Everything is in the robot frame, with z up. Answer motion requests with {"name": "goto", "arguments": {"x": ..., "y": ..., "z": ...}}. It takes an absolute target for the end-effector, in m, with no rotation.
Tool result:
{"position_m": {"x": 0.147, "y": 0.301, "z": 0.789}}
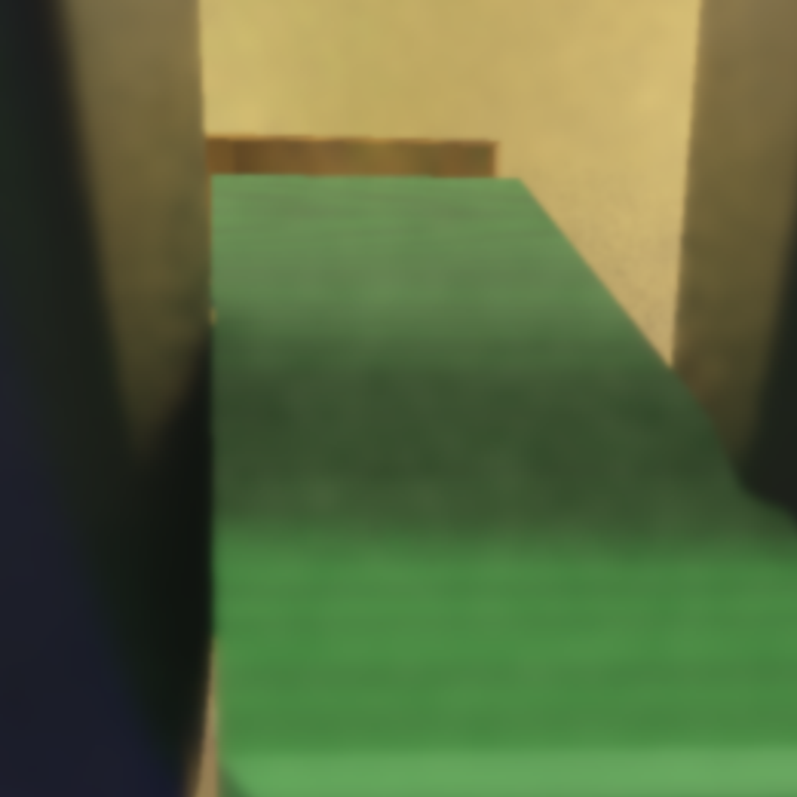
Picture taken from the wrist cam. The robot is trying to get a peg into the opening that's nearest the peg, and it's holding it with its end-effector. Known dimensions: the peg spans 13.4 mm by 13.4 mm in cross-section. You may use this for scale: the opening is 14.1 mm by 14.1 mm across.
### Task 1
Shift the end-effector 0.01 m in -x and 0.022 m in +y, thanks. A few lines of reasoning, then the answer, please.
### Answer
Now at {"x": 0.147, "y": 0.301, "z": 0.789}
Move by {"x": -0.010, "y": 0.022, "z": 0.000}
x: 0.147 - 0.010 = 0.137
y: 0.301 + 0.022 = 0.323
z: 0.789 + 0.000 = 0.789
Answer: {"name": "goto", "arguments": {"x": 0.137, "y": 0.323, "z": 0.789}}
